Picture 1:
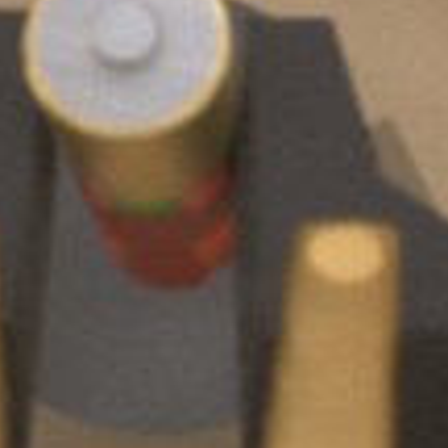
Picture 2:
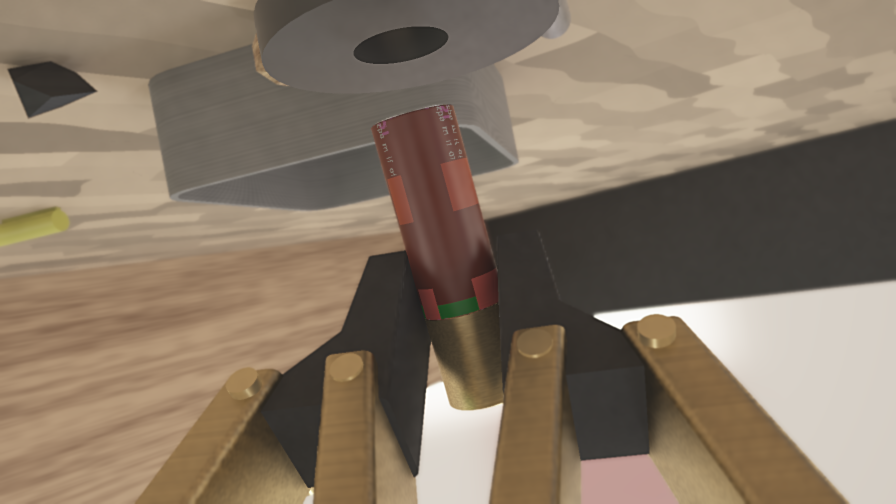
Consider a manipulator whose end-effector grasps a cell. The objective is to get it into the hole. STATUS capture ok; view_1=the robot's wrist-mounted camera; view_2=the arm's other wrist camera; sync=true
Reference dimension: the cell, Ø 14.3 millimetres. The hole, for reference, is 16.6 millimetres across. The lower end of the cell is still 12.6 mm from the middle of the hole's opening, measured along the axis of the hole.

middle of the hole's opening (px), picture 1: [176, 214]
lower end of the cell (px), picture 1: [174, 223]
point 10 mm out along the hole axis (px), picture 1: [174, 202]
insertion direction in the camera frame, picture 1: [0.06, 0.25, 0.97]
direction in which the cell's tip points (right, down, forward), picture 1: [0.11, 0.38, 0.92]
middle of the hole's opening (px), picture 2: [401, 46]
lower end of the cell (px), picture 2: [411, 115]
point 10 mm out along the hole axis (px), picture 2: [412, 103]
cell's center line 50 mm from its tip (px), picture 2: [488, 395]
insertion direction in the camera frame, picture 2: [-0.19, -0.98, 0.02]
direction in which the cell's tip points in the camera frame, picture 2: [-0.26, -0.96, -0.10]
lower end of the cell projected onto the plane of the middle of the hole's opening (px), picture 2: [397, 41]
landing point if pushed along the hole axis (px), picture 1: [176, 237]
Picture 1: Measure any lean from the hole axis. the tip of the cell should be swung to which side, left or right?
left
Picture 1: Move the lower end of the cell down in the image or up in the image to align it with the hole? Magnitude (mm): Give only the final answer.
up, 2.5 mm
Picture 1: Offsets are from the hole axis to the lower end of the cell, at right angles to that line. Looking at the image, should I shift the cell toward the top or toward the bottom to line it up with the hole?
Shift it toward the top of the image.
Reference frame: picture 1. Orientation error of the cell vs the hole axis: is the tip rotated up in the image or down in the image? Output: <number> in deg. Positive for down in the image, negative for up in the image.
8
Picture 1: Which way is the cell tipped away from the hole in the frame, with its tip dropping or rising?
dropping
